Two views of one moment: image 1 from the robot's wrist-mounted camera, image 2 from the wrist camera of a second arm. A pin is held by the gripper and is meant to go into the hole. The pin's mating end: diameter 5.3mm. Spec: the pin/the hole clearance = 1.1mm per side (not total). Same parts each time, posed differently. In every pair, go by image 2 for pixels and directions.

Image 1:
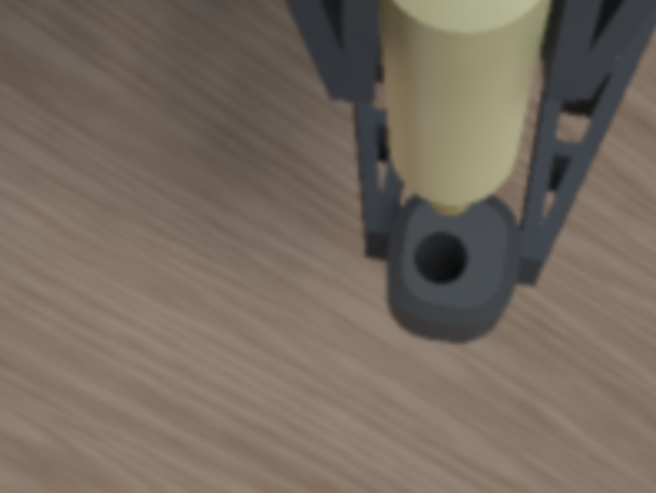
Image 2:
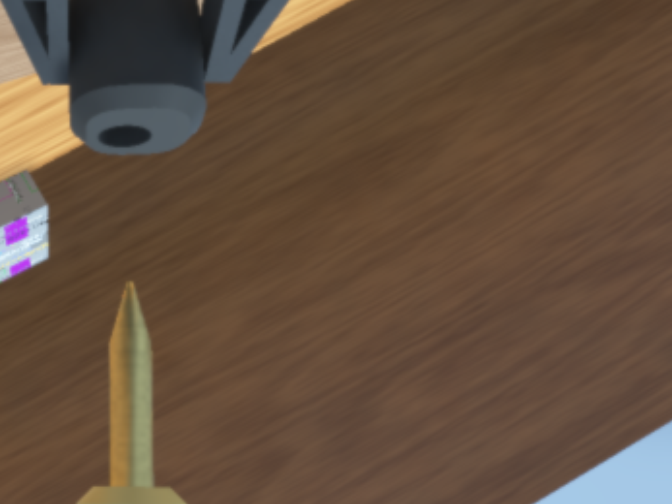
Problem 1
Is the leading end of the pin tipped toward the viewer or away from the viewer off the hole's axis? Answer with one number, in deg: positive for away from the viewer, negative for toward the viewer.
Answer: 1
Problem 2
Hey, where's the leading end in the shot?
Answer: (129, 282)
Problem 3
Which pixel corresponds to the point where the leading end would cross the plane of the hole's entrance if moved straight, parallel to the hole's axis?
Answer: (123, 132)

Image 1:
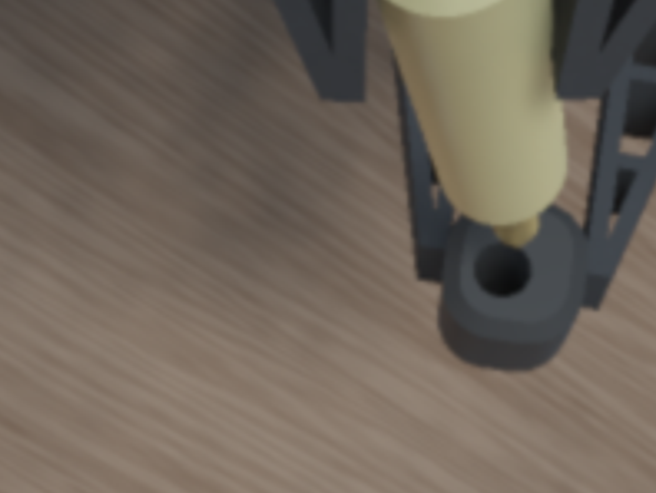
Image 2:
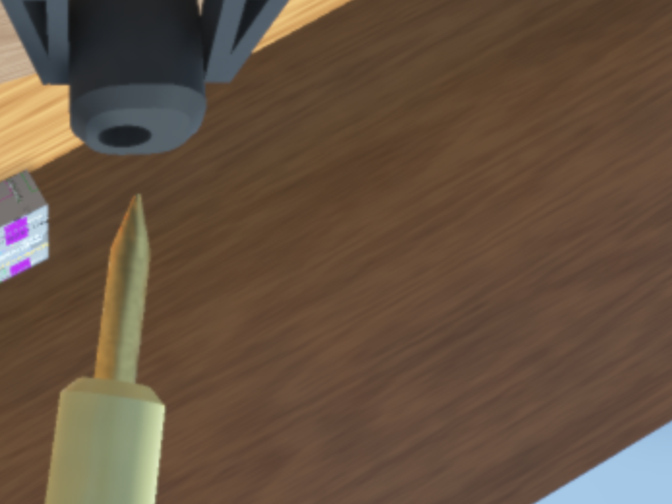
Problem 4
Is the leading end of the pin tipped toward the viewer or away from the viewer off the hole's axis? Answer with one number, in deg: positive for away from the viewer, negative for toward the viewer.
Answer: -1
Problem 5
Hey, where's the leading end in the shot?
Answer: (137, 194)
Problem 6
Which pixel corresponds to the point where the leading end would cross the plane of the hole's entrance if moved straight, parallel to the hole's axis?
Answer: (134, 134)

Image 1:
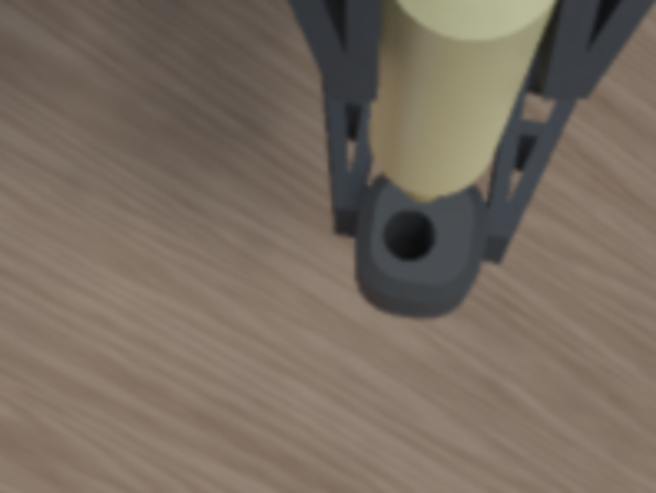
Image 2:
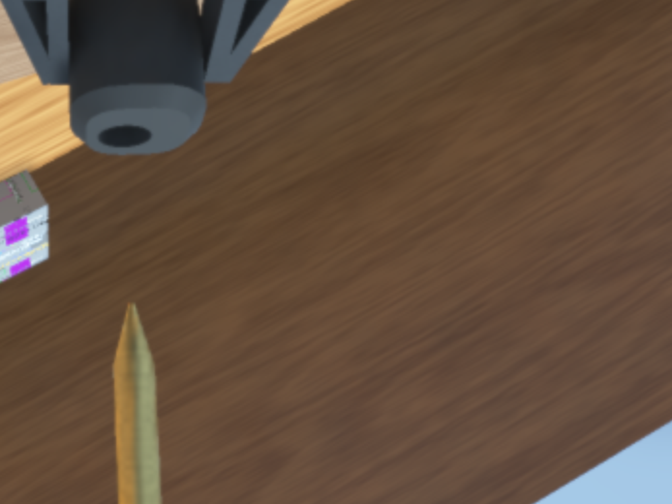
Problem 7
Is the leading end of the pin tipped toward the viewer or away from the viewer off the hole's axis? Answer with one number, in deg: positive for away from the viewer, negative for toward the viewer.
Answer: 0
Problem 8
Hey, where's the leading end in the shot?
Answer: (131, 304)
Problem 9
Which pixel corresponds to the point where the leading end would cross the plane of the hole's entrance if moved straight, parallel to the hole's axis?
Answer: (124, 136)

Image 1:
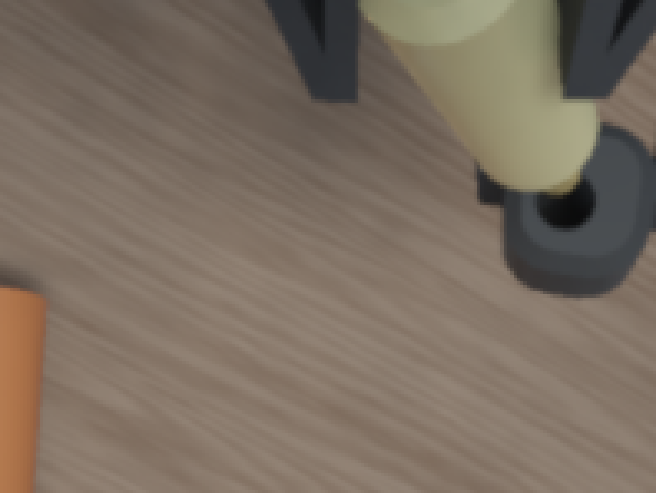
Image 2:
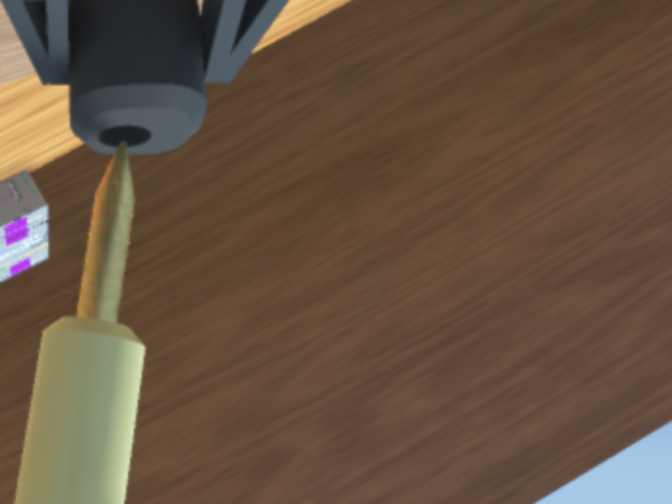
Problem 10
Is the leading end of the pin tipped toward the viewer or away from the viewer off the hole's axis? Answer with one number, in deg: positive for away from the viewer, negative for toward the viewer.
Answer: -1
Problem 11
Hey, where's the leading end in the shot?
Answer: (123, 142)
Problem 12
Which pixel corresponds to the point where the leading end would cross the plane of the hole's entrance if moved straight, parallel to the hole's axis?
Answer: (122, 132)

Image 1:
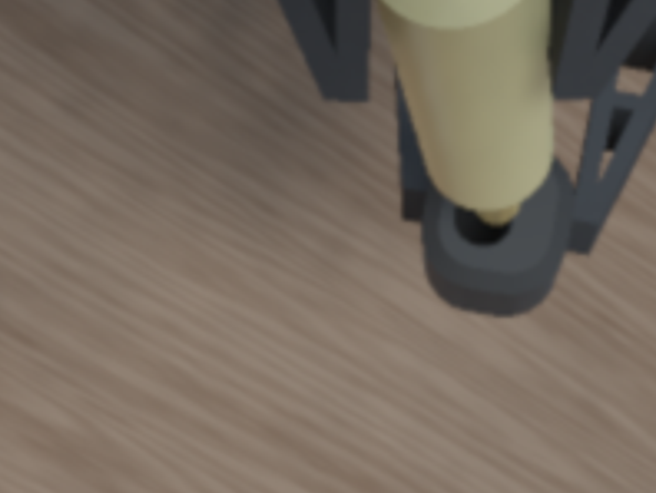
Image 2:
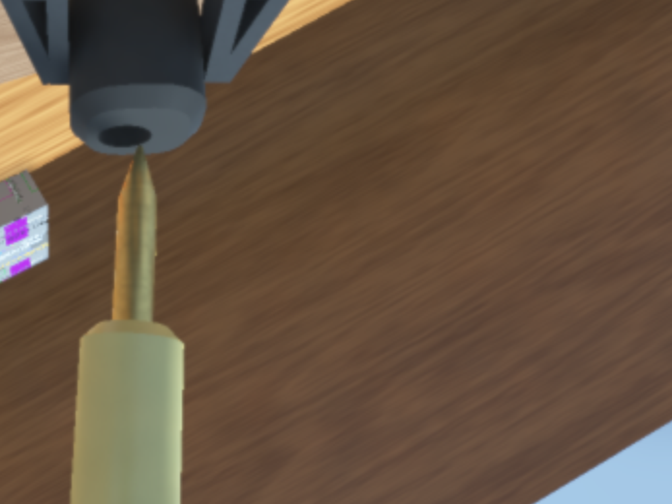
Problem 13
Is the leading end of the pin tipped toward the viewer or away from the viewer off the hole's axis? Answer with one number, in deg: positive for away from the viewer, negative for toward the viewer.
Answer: 1
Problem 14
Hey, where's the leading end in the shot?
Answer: (140, 146)
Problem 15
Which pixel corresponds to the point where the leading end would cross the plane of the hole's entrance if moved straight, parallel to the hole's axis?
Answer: (139, 137)

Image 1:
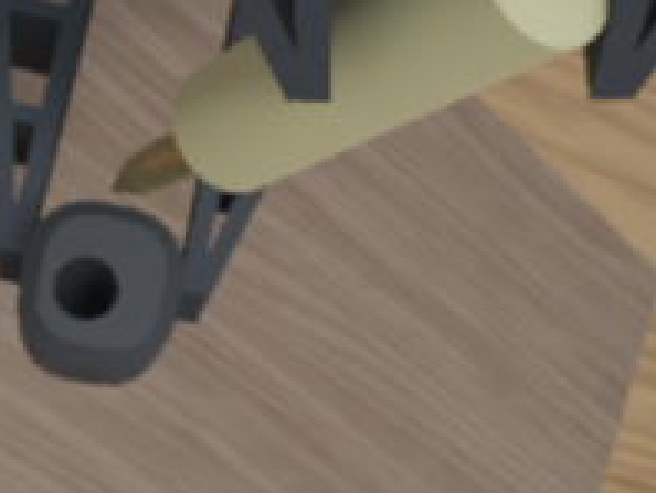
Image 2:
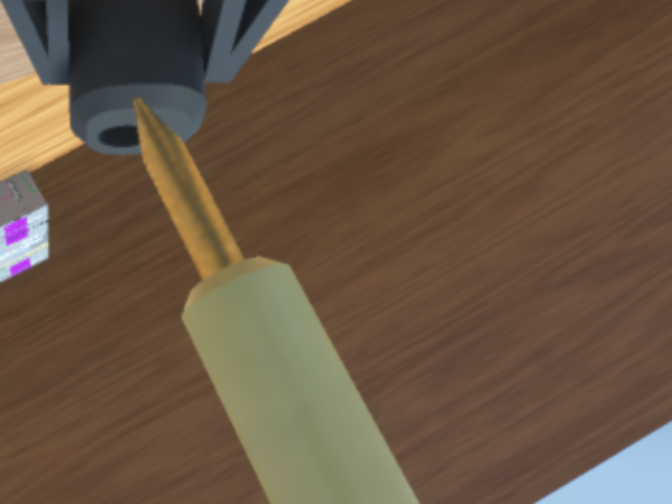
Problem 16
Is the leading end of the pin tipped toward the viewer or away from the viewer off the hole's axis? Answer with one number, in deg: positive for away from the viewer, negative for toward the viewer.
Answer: 4
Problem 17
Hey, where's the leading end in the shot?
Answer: (136, 99)
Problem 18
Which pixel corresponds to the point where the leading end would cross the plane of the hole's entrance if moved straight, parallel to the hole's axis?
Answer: (136, 96)
